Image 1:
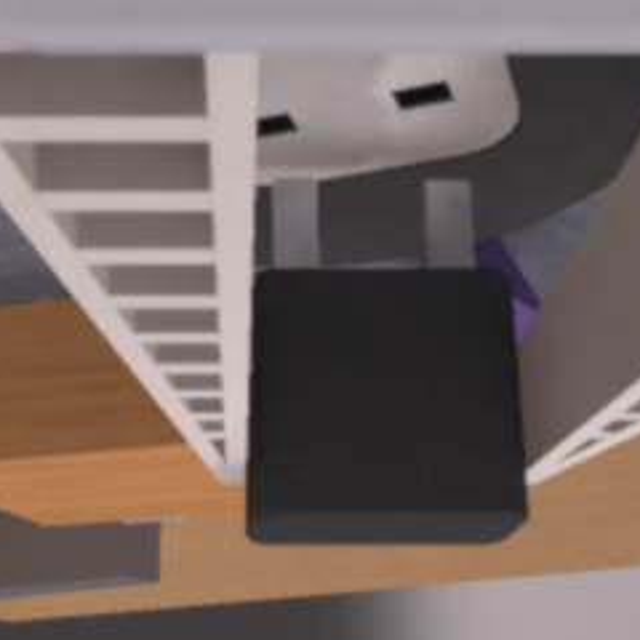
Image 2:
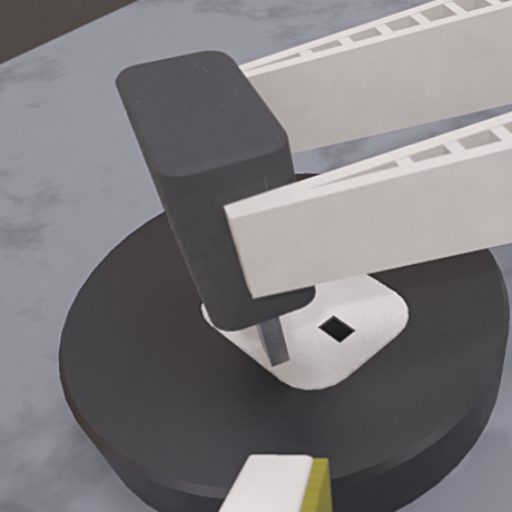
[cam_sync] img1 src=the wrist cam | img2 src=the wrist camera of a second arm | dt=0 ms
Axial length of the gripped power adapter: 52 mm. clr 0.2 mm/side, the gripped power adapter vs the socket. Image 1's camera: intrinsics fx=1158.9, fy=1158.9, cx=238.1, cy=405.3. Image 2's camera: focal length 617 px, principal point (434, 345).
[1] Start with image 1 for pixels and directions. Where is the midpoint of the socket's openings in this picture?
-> (343, 111)

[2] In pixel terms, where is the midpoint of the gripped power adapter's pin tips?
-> (369, 184)

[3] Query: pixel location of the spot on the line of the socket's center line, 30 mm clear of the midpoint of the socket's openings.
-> (350, 315)

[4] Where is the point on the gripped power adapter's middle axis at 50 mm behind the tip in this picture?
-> (381, 521)

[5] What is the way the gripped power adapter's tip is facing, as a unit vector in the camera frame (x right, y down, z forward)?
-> [0.00, -0.96, 0.29]

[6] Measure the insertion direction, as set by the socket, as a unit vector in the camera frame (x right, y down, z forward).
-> [0.00, -0.96, 0.29]

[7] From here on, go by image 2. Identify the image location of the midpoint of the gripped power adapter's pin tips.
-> (259, 321)

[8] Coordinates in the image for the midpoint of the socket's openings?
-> (304, 306)

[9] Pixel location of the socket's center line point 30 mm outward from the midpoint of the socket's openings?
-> (283, 203)

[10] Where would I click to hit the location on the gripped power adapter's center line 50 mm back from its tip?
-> (198, 111)

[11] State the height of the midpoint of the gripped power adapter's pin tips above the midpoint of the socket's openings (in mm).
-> 5 mm

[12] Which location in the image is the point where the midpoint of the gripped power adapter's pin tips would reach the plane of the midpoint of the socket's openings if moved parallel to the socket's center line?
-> (264, 336)

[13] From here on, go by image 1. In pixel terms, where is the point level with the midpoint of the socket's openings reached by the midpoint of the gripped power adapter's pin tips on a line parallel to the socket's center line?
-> (368, 153)

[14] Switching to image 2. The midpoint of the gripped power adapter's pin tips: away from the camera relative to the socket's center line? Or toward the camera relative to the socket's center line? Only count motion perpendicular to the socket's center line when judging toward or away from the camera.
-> Toward

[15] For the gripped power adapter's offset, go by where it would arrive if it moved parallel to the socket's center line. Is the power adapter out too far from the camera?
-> No

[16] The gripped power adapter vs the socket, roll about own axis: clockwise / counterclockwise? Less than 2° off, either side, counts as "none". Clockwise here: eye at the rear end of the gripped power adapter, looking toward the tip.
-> Clockwise

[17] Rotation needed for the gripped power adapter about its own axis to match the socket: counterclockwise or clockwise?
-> Counterclockwise

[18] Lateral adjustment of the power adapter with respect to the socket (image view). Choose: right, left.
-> Right

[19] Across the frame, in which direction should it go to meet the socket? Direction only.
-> right
